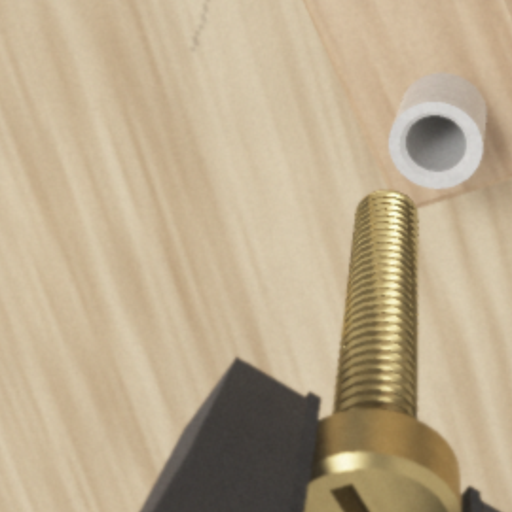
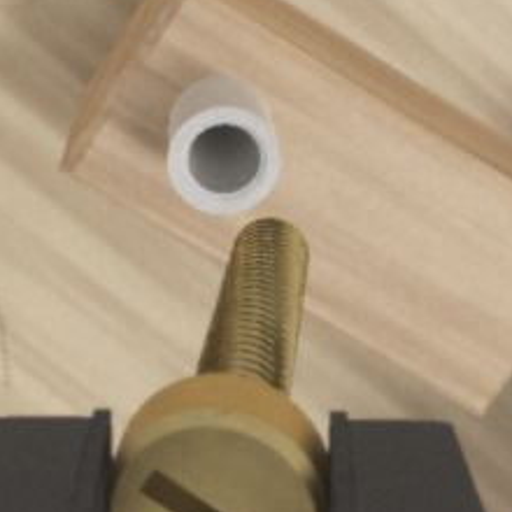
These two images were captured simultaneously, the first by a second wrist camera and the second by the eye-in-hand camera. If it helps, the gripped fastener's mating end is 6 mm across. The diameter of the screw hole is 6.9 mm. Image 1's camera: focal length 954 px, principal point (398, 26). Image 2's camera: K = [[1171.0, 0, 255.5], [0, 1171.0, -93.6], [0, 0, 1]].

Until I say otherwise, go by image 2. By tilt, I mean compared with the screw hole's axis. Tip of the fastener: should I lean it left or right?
Left.
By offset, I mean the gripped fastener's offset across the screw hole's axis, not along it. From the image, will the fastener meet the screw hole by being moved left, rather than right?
Yes
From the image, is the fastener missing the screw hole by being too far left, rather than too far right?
No
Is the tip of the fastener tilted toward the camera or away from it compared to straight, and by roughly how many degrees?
Away from the camera, 3.3°
